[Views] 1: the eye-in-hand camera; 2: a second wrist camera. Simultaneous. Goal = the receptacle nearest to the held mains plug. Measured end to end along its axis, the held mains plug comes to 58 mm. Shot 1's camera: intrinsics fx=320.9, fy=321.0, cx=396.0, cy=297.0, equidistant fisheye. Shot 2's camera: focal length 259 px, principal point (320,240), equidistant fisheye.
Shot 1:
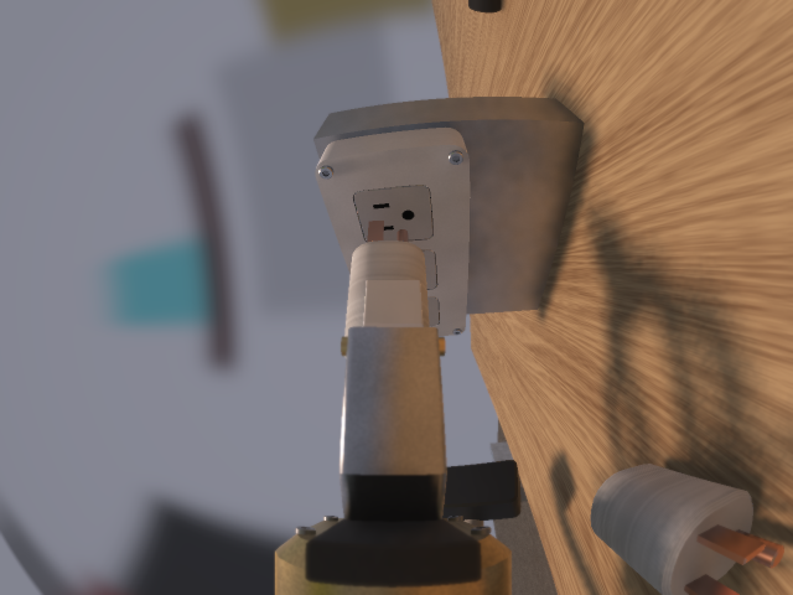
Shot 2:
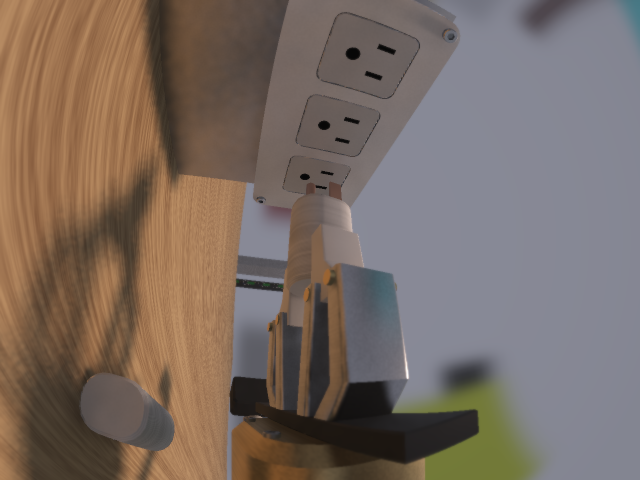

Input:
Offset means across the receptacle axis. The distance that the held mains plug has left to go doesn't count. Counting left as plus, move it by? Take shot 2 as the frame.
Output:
3.2 mm
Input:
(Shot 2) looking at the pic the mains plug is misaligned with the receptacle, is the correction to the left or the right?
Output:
to the left
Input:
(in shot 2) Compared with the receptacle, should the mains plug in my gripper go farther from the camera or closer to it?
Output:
It should go farther from the camera.
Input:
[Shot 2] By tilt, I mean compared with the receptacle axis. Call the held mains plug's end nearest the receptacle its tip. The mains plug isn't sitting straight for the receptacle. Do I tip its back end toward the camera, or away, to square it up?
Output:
Away
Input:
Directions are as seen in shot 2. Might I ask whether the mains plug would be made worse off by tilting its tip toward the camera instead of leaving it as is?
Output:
No
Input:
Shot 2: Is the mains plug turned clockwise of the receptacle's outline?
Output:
Yes.
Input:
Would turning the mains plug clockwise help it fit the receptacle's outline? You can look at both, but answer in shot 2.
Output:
No.
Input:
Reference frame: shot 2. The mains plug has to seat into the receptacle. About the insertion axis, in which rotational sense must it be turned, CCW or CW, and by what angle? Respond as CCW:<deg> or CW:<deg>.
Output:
CCW:8.8
